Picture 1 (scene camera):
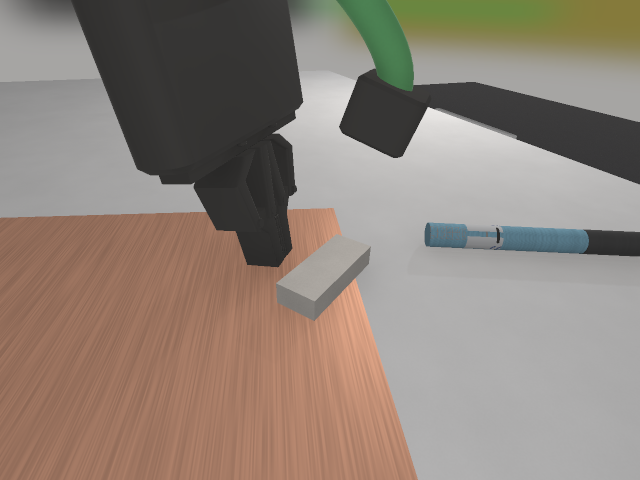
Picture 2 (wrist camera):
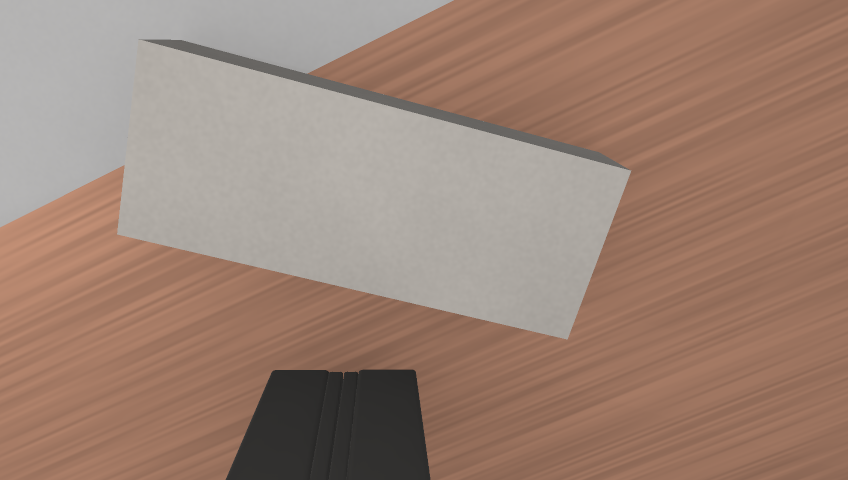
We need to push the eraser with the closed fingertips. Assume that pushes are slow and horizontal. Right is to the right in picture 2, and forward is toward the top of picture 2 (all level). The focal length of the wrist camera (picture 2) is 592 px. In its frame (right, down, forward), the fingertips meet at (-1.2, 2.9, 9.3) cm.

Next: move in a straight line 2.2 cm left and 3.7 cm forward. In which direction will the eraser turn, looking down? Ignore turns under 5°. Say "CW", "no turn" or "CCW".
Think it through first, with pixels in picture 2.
The push goes from (347, 421) to (173, 191).
In picture 2, it goes mostly up.
The center of mass is at (375, 190).
The push's line passes left of the center of mass.
Pushing up, left of the center of mass, turns it clockwise.
Answer: CW
